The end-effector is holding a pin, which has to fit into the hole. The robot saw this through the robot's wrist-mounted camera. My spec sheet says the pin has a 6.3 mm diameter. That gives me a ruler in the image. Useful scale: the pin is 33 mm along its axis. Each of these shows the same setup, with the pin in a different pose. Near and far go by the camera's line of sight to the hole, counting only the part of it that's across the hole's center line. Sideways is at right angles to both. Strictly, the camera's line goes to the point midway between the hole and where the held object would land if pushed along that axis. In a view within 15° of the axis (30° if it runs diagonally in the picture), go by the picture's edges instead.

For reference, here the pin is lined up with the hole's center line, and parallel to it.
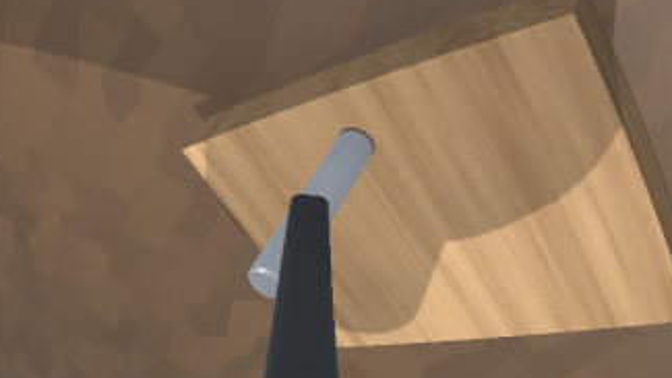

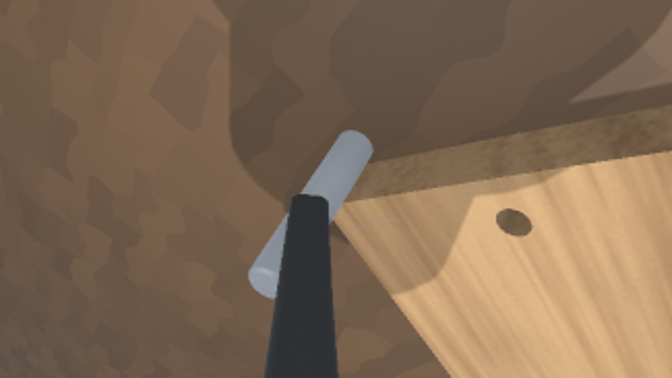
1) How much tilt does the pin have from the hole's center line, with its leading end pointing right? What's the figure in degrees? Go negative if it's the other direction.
-2
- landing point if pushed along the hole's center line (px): [364, 132]

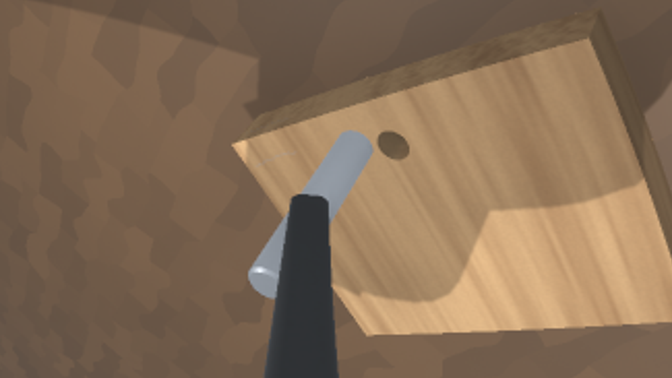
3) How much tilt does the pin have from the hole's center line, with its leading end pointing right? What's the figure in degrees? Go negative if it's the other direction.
-3
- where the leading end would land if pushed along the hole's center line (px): [385, 106]

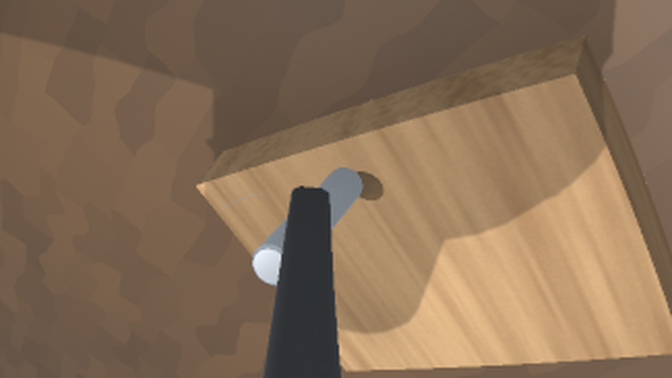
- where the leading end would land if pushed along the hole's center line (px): [348, 179]

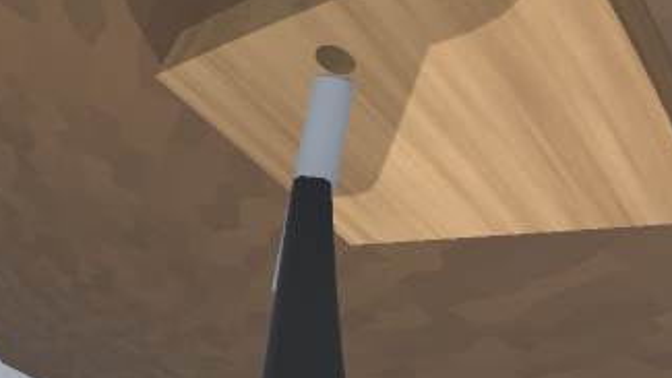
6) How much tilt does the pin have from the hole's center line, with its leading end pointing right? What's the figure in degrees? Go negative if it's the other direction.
-13
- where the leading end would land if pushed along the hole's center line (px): [342, 62]

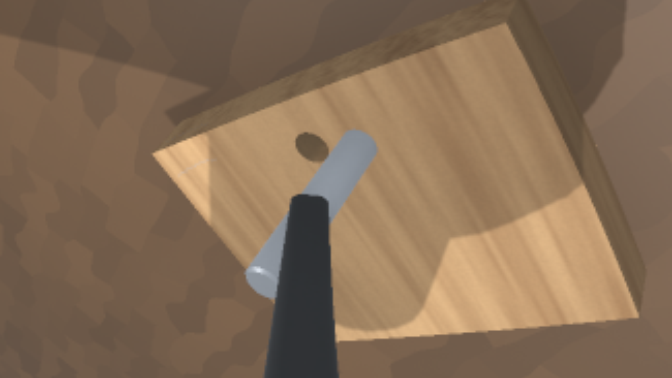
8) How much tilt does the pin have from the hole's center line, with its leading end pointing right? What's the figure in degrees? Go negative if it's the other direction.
2
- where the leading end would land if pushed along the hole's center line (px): [362, 140]

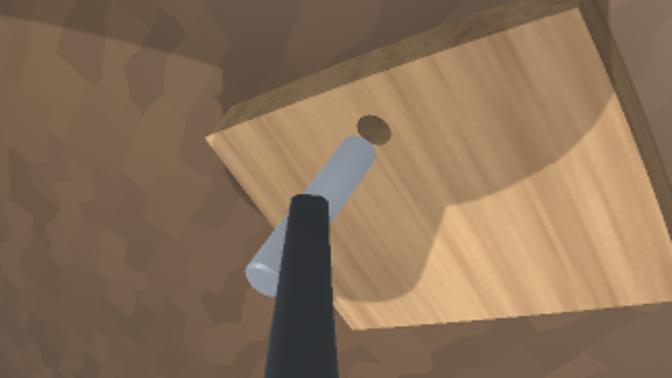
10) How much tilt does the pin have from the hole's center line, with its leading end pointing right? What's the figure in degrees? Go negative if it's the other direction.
3
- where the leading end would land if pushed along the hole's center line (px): [376, 123]

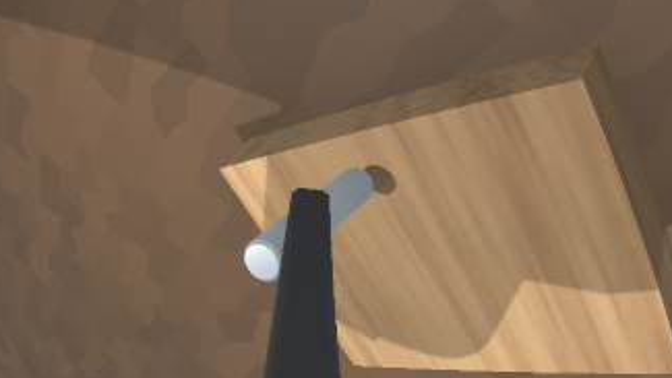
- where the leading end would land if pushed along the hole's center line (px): [370, 169]
